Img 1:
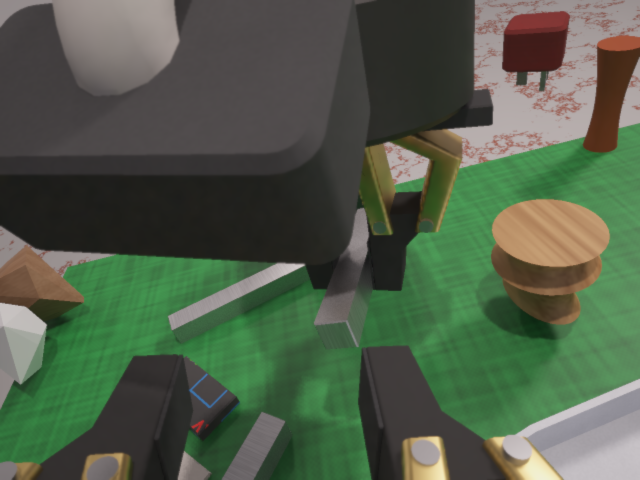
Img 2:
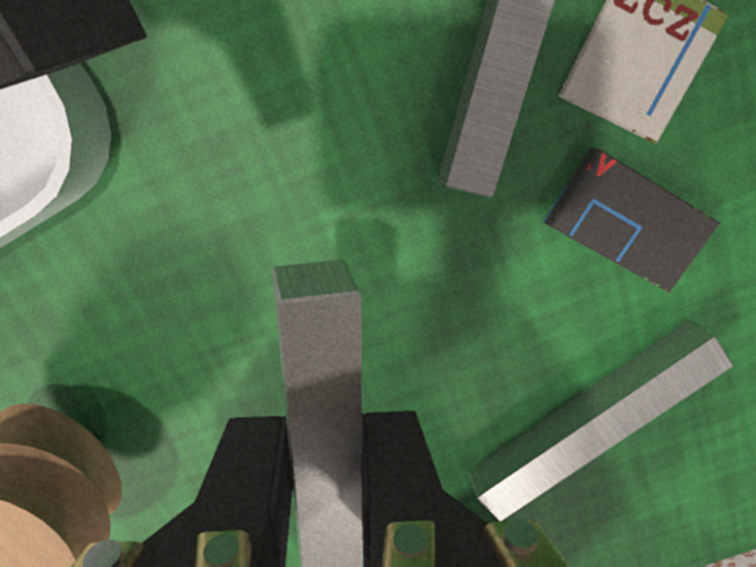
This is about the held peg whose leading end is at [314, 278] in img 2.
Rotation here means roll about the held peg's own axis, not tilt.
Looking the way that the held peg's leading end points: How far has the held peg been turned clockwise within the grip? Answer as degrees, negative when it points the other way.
11
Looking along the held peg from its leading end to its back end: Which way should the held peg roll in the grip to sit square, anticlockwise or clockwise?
clockwise
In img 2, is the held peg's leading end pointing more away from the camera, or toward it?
toward
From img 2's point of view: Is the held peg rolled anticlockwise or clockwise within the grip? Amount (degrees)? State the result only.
11° anticlockwise
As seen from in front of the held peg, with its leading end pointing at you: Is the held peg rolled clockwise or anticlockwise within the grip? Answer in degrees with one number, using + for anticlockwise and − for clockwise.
11
